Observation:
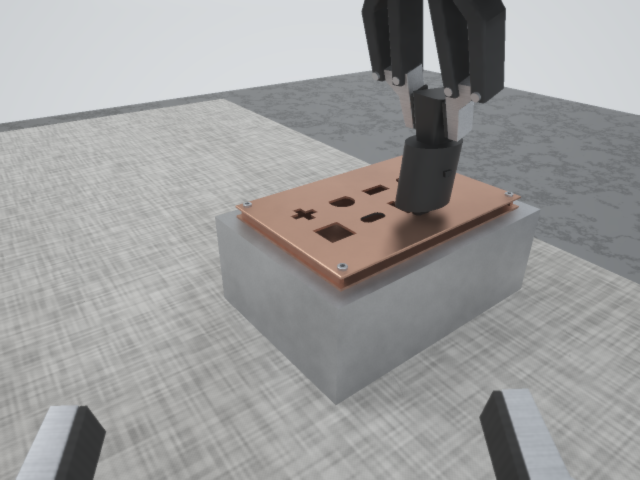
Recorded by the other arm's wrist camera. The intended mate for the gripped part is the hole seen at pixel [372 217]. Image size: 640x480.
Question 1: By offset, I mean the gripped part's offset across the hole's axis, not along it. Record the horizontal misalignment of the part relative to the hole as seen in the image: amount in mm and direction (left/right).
27.9 mm right

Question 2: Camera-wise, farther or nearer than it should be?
Farther

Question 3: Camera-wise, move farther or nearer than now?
Nearer
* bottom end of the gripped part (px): [420, 211]
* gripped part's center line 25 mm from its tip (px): [428, 173]
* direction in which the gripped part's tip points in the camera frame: [-0.07, 0.87, 0.49]
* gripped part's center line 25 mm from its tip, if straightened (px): [425, 172]

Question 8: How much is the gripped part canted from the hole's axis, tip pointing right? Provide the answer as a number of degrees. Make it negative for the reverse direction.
-4.0

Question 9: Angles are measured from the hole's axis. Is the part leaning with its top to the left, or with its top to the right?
Top to the right
